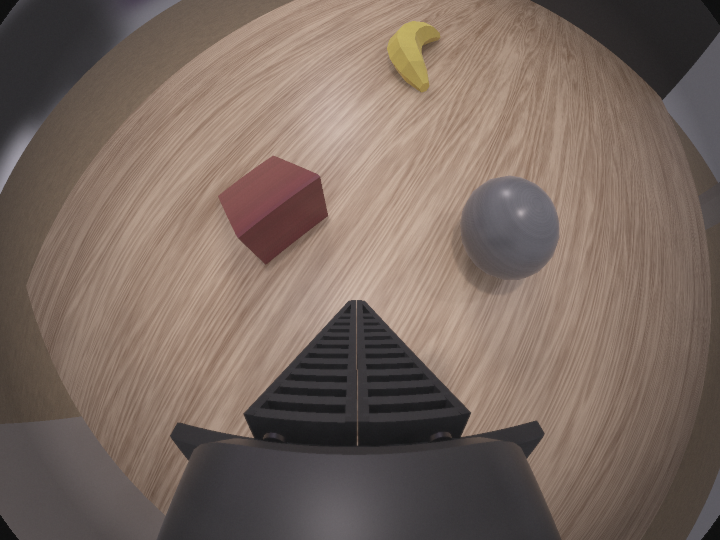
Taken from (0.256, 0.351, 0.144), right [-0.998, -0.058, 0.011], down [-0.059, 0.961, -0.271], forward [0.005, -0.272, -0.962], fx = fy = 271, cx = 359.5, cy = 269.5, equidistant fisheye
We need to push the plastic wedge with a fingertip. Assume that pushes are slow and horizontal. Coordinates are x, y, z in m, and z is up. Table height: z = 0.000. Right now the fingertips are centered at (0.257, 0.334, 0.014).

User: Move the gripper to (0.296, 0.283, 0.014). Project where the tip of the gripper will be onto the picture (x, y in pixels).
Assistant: (290, 212)

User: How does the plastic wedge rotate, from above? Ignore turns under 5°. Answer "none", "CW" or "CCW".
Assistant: CCW
